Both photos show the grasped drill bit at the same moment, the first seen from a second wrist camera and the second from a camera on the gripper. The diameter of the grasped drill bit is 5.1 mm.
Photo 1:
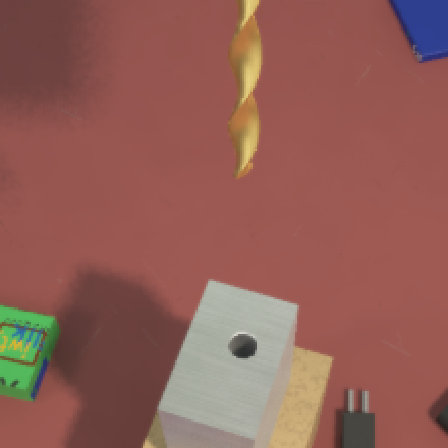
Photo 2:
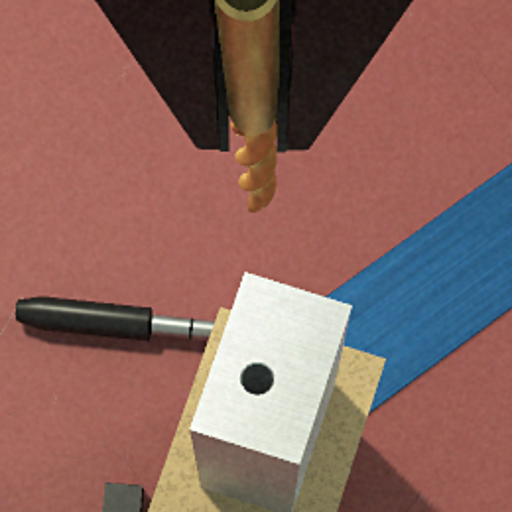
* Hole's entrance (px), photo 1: (243, 345)
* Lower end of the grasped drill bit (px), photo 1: (242, 169)
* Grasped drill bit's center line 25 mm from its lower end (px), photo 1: (245, 30)
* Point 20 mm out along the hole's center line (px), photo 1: (242, 307)
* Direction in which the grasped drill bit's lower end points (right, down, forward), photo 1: [-0.04, 0.71, 0.70]
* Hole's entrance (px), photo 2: (257, 378)
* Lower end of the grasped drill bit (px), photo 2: (258, 195)
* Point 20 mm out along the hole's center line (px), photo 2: (257, 341)
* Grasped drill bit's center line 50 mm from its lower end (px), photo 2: (251, 75)
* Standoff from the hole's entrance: 71.4 mm
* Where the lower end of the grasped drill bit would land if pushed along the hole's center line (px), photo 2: (256, 375)
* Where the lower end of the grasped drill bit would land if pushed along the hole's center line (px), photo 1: (243, 348)

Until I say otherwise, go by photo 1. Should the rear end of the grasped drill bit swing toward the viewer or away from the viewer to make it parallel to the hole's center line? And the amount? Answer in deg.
Toward, 16.8°

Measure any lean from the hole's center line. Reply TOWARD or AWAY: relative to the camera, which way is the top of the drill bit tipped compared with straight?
AWAY

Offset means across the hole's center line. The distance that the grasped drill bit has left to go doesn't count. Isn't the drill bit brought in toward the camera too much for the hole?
Yes

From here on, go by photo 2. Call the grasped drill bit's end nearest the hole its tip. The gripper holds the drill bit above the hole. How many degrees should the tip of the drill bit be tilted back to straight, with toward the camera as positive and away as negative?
+16.8°

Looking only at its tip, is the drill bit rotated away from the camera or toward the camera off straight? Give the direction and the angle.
Away from the camera, 16.8°
